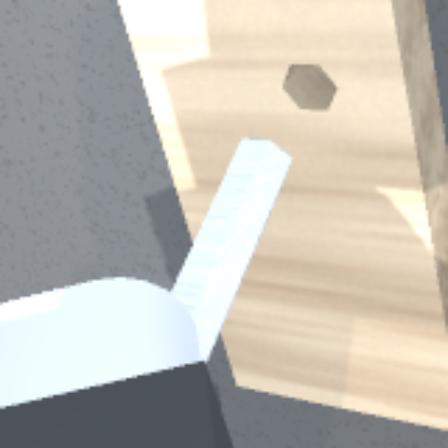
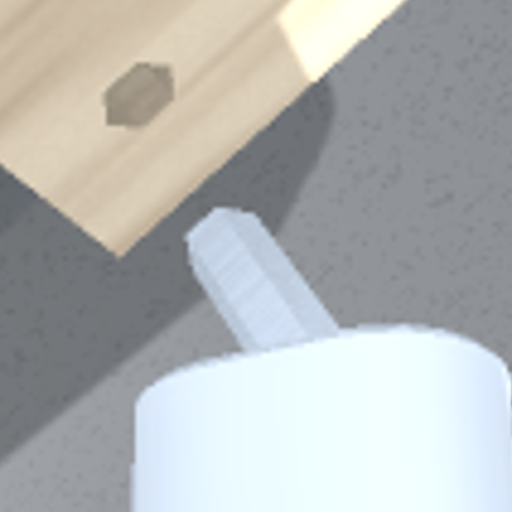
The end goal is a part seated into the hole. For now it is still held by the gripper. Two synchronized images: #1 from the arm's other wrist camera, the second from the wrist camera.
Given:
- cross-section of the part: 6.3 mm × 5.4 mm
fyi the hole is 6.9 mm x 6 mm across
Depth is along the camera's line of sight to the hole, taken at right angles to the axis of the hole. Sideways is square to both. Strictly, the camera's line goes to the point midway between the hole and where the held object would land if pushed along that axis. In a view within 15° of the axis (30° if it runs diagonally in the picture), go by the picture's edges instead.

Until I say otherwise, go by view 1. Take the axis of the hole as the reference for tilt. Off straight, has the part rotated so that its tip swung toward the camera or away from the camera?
Toward the camera
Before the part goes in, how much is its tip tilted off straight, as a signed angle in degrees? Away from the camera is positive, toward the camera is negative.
-13°
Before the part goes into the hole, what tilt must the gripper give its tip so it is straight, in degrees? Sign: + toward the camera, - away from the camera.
-13°
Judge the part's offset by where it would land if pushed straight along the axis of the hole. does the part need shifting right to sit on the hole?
no
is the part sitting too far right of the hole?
yes
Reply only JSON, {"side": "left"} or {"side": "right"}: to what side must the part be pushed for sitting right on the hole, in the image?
{"side": "left"}
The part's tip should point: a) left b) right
b
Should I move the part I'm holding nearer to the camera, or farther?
I should move it farther.
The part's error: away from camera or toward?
Toward the camera.
